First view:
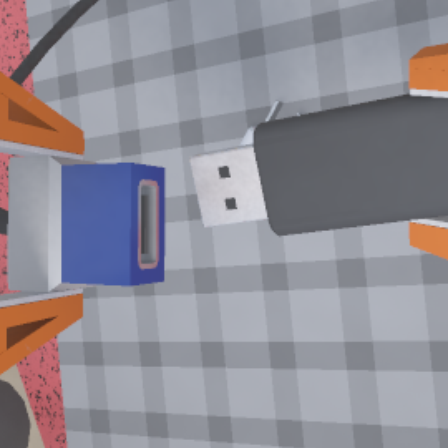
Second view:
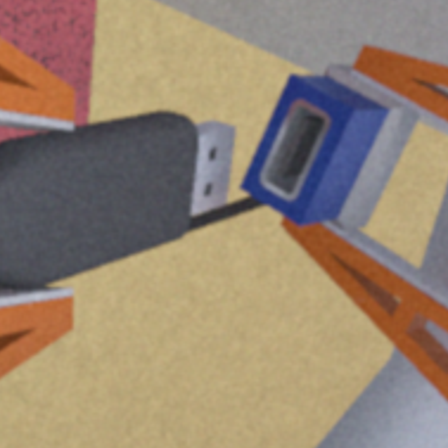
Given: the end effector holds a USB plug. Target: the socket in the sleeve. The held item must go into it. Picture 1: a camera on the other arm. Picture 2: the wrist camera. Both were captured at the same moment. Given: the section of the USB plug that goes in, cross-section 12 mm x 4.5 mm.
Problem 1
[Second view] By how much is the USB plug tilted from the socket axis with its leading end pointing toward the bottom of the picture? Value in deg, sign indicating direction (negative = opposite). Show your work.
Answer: Leading end at (220, 162)
30 mm back along its center line: (85, 198)
If it were straight, that would be at (94, 171)
The difference has a component of 25.7 px toward the bottom of the picture
At about 7.96 px/mm, that's 25.7 / 7.96 = 3.2 mm
Its rear end leans asin(3.2 / 30) = 6° that way, so its leading end points toward the top of the picture
Final answer: -6
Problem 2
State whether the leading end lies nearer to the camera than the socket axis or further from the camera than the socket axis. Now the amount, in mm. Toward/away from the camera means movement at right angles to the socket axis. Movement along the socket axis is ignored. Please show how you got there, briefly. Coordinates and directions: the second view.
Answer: The second view: leading end at (220, 162), socket at (294, 150)
The first view: leading end at (200, 190), socket at (148, 224)
Let g be the gap along the axis, d the offset away from the second view's camera, and s the offset downward in the second view
s ≈ 0.9 mm
In the second view it looks 11.1 mm out along the axis: 0.46 g + 0.89 d - 0.01 s = 11.1
In the first view it looks 8.7 mm out along the axis: 0.88 g + 0.4 d - 0.25 s = 8.7
Solving: g = 5.8 mm, d = 9.5 mm
Final answer: further, 9.5 mm
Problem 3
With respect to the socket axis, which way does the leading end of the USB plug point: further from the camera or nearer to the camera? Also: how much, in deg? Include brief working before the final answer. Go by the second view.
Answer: Leading end at (220, 162)
30 mm back along its center line: (85, 198)
If it were straight, that would be at (94, 171)
The difference has a component of 12.8 px further from the camera
At about 6.27 px/mm, that's 12.8 / 6.27 = 2.0 mm
Its rear end leans asin(2.0 / 30) = 4° that way, so its leading end points nearer to the camera
Final answer: nearer, 4°
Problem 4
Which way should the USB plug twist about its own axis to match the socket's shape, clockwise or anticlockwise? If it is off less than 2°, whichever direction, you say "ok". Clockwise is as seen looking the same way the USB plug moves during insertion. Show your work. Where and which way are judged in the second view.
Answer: Across its leading end, its midline runs from (215, 200) to (224, 122)
Matched to the socket, that would run from (207, 196) to (233, 126)
So it's rolled about 14° anticlockwise
Final answer: clockwise
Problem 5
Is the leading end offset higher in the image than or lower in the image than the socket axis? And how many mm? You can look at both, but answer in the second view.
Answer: lower, 0.9 mm
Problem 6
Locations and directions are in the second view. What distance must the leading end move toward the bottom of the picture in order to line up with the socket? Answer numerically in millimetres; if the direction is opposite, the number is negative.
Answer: -0.9
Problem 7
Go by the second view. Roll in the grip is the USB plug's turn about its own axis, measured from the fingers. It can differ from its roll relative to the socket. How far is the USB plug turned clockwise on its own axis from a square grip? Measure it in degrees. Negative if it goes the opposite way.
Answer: 16
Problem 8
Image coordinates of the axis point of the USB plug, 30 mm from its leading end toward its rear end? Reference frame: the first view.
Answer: (382, 161)
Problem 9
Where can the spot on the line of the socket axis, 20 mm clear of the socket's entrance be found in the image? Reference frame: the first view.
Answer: (265, 224)
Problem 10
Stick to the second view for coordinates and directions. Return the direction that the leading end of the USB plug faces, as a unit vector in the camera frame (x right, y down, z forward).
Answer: [0.59, -0.17, 0.79]
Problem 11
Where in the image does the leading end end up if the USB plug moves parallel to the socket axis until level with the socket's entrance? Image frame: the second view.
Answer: (240, 160)
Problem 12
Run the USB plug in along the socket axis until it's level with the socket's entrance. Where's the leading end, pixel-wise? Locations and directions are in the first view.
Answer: (169, 190)
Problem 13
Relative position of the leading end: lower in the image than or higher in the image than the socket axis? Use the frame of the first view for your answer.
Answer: higher
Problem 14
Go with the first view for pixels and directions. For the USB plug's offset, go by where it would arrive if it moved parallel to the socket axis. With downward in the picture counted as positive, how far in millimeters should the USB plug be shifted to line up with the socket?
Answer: +5.6 mm
